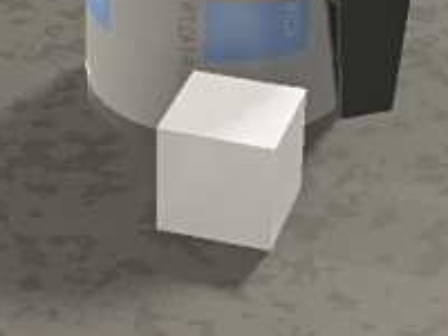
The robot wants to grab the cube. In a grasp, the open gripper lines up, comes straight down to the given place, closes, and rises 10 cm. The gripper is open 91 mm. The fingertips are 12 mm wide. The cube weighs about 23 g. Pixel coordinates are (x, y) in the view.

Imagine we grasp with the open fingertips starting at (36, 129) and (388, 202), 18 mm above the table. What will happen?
It's held firmly, and lifts cleanly.
